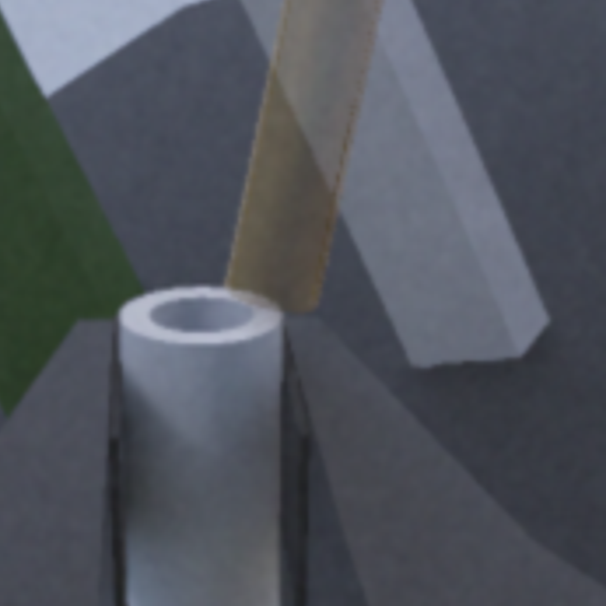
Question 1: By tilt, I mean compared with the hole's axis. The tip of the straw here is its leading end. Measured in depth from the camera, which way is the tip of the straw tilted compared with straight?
Toward the camera
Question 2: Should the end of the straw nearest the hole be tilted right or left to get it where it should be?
right
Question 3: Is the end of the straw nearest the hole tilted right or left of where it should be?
left
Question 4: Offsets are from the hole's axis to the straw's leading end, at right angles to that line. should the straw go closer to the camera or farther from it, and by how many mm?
closer to the camera, 1.7 mm
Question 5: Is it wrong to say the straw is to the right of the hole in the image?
No
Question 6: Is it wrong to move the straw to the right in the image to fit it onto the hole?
Yes
